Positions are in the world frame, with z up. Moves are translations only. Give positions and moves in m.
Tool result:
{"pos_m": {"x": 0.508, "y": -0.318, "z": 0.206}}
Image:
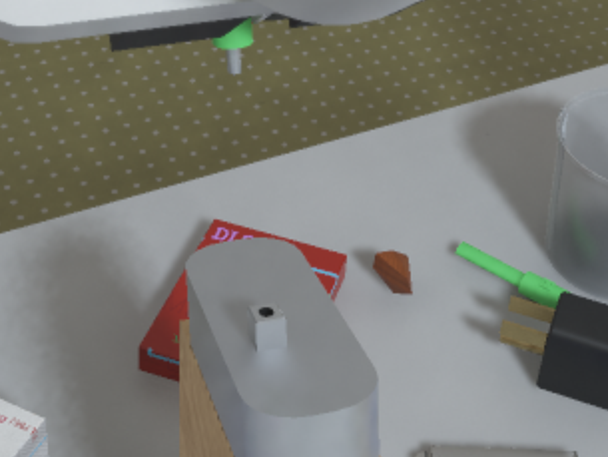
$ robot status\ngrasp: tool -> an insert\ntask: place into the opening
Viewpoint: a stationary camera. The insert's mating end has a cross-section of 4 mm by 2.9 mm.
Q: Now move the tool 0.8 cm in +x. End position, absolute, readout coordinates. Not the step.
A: {"x": 0.516, "y": -0.318, "z": 0.206}
